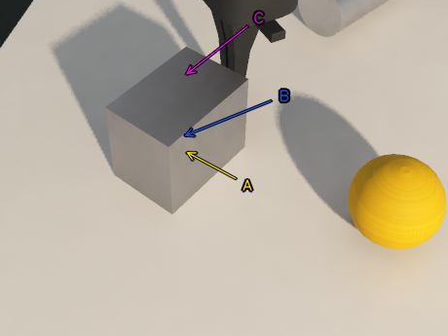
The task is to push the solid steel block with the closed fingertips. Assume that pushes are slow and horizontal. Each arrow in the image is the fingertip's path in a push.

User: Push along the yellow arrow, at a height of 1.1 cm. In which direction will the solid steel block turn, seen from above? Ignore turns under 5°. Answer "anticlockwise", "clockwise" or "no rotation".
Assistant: no rotation
